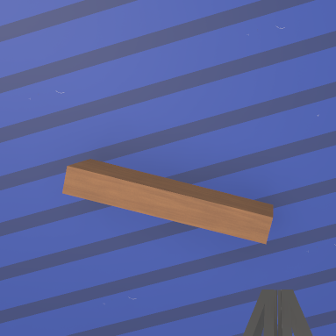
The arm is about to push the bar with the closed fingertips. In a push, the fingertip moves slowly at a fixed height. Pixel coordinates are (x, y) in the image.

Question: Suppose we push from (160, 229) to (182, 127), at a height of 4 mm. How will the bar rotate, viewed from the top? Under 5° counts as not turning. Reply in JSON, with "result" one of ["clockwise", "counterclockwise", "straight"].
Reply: {"result": "clockwise"}
